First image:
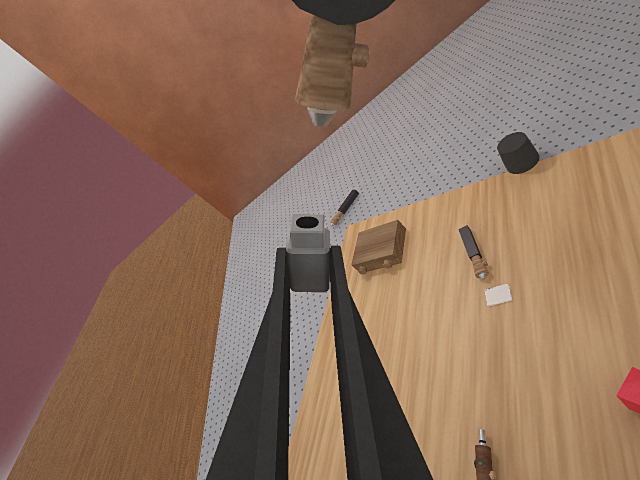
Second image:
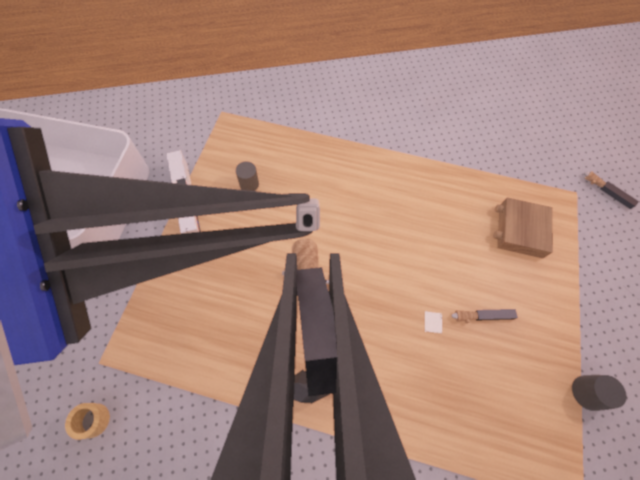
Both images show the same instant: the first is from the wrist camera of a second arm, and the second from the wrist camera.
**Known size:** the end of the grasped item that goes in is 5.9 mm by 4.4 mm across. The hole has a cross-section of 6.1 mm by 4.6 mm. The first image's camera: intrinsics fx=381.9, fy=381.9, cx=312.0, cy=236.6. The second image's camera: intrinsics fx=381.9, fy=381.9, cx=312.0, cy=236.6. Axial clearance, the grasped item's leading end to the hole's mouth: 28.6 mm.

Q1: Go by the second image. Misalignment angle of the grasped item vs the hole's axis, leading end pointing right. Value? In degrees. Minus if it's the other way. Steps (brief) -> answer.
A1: Leading end at (303, 247)
50 mm back along its center line: (319, 336)
If it were straight, that would be at (298, 309)
The difference has a component of 20.2 px right
At about 4.43 px/mm, that's 20.2 / 4.43 = 4.6 mm
Its rear end leans asin(4.6 / 50) = 5° that way, so its leading end points left
=> -5

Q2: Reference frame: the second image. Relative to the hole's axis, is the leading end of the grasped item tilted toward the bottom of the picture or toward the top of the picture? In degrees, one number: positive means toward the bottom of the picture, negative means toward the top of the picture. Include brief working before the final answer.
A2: Leading end at (303, 247)
50 mm back along its center line: (319, 336)
If it were straight, that would be at (298, 309)
The difference has a component of 28.6 px toward the bottom of the picture
At about 4.05 px/mm, that's 28.6 / 4.05 = 7.1 mm
Its rear end leans asin(7.1 / 50) = 8° that way, so its leading end points toward the top of the picture
=> -8

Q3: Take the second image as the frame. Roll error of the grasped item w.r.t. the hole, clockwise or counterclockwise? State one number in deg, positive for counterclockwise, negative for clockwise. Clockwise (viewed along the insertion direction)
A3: 5

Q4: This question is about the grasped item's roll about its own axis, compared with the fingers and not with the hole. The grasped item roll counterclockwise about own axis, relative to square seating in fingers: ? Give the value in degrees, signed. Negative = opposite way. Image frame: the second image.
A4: 4

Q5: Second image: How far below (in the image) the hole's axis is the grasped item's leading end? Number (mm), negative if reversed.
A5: 3.8
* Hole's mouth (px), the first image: (307, 222)
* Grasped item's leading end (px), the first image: (319, 124)
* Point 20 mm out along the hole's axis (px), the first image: (303, 157)
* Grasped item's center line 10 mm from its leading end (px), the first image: (326, 74)
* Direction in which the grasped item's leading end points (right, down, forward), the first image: [-0.12, 0.77, 0.63]
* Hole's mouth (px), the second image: (307, 220)
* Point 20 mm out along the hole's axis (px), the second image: (306, 231)
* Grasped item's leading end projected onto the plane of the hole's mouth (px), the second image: (305, 229)
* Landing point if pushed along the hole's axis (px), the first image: (321, 224)

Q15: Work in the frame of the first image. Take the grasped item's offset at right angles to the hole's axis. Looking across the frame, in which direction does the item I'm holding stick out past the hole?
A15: To the right.

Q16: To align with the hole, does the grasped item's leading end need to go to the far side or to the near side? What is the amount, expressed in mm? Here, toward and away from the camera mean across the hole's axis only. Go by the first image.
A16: 1.2 mm to the far side

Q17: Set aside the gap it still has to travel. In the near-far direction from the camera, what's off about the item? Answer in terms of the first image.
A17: It's too near the camera.
